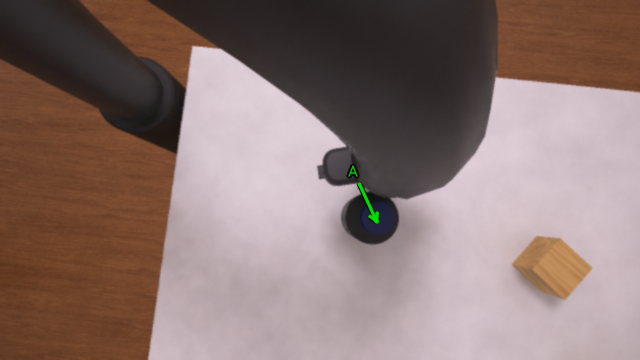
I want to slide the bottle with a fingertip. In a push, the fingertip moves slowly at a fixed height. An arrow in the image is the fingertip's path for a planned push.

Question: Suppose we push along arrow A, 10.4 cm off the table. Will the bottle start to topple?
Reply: Yes.

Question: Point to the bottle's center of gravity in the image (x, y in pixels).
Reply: [368, 217]
